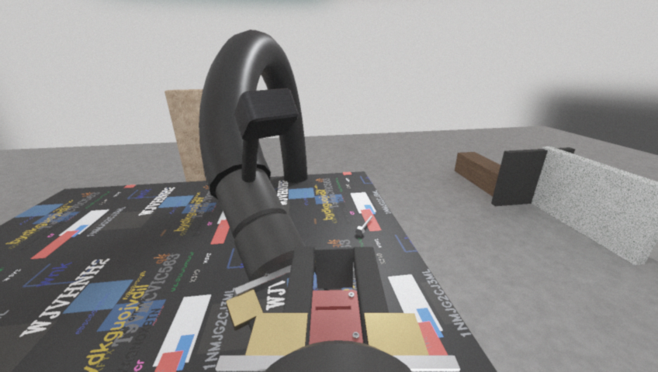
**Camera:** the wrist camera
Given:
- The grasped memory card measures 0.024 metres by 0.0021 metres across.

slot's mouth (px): (333, 308)
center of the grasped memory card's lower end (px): (335, 287)
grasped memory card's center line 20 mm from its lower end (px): (334, 263)
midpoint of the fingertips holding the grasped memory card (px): (333, 251)
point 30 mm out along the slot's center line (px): (332, 274)
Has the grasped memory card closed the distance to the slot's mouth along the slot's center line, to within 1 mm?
no
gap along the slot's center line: 19.9 mm
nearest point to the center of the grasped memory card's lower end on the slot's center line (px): (333, 286)
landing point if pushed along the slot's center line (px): (335, 309)
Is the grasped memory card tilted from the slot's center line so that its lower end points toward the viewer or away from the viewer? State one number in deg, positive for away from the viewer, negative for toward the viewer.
0
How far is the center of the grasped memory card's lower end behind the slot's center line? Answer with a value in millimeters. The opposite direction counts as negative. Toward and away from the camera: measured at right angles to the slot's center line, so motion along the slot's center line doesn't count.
-1.0
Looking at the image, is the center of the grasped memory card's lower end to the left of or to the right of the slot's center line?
right
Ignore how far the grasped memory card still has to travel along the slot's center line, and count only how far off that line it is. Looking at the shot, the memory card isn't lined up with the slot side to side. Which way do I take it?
Left
